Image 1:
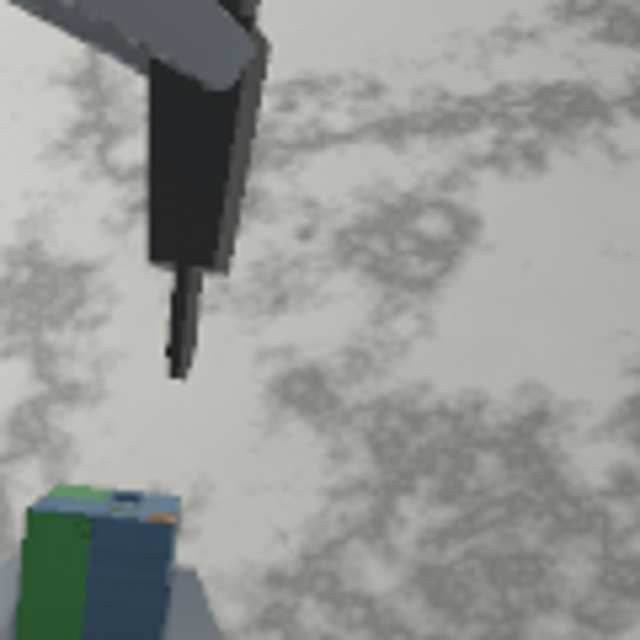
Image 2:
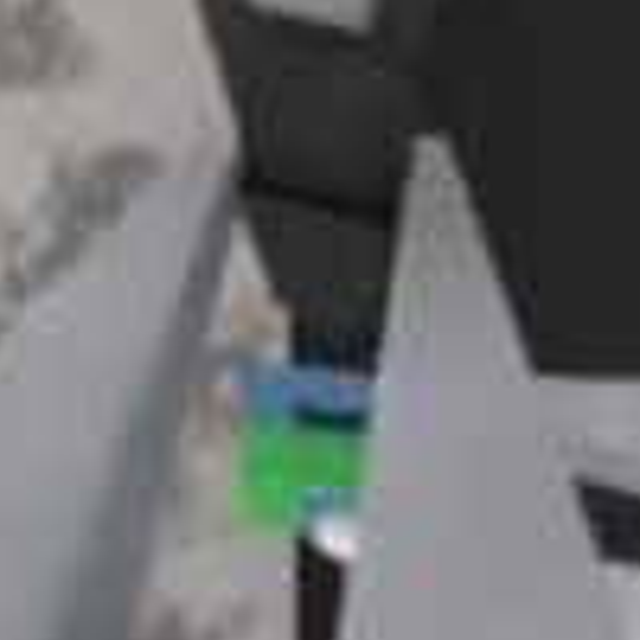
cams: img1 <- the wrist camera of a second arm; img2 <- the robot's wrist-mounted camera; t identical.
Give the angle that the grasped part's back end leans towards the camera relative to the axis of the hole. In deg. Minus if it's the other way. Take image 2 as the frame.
0
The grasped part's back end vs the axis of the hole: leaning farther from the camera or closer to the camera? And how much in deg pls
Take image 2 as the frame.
0 degrees
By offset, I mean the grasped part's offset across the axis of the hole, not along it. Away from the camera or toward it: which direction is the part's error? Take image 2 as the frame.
Away from the camera.
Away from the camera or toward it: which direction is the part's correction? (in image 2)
Toward the camera.
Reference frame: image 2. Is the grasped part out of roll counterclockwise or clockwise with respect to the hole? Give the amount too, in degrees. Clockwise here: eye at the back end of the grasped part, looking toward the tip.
clockwise, 10 degrees
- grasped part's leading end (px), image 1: [177, 379]
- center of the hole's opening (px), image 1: [126, 497]
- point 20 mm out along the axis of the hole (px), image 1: [145, 306]
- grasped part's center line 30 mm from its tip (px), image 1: [205, 95]
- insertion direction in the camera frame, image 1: [-0.10, 0.98, 0.15]
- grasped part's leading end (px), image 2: [335, 334]
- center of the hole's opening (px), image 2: [329, 417]
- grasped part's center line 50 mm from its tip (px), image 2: [323, 73]
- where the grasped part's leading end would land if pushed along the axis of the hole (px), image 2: [335, 382]
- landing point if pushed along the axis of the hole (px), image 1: [165, 501]
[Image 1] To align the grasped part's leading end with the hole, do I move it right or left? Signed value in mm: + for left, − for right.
4.1
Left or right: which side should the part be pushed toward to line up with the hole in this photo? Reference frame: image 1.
left
